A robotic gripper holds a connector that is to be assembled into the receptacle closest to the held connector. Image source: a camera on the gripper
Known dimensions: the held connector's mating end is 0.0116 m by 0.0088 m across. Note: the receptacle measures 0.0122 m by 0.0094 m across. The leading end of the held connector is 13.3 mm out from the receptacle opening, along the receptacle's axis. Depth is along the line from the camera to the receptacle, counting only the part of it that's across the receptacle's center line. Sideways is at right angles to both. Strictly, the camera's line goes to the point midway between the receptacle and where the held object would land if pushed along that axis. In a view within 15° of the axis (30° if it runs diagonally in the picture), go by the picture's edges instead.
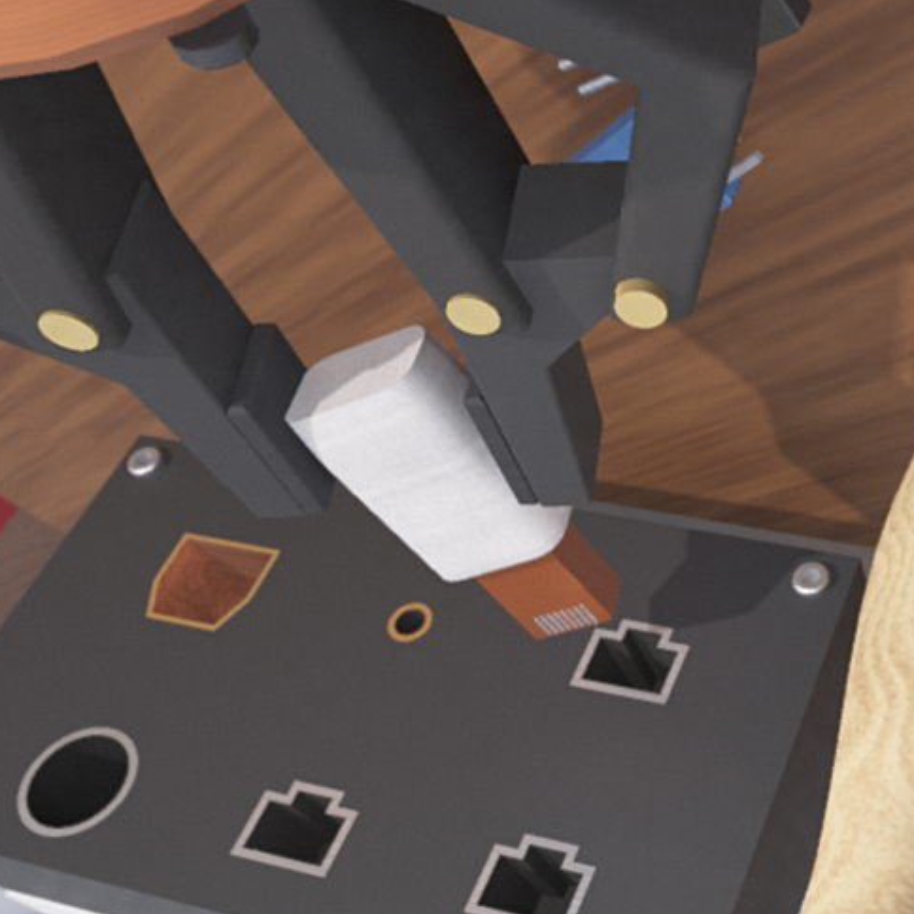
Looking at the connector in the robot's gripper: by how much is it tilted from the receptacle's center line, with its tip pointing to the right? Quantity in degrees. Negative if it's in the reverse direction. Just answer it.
+9
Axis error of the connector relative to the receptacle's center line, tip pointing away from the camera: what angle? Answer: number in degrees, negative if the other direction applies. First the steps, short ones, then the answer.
Tip at (580, 611)
30 mm back along its center line: (427, 451)
If it were straight, that would be at (488, 465)
The difference has a component of 50.9 px further from the camera
At about 6.44 px/mm, that's 50.9 / 6.44 = 7.9 mm
Its tail end leans asin(7.9 / 30) = 15° that way, so its tip points nearer to the camera
Final answer: -15
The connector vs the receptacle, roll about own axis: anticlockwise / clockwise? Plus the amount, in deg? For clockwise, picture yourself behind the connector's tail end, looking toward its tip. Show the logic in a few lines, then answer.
Across its tip, its midline runs from (543, 621) to (618, 600)
Matched to the receptacle, that would run from (547, 611) to (614, 610)
So it's rolled about 16° anticlockwise
Final answer: 16° anticlockwise
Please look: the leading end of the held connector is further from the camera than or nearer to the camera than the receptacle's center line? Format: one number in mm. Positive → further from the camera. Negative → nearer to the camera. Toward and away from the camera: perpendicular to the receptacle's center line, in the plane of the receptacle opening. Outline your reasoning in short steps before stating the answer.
Tip at (580, 611), receptacle at (629, 665)
Gap along the axis ≈ 13.3 mm
Pushed straight in, it lands at (613, 662)
Its miss has a component of 11.1 px further from the camera
Scale that way ≈ 5.85 px/mm
Offset = 11.1 / 5.85 = 1.9 mm
Final answer: +1.9
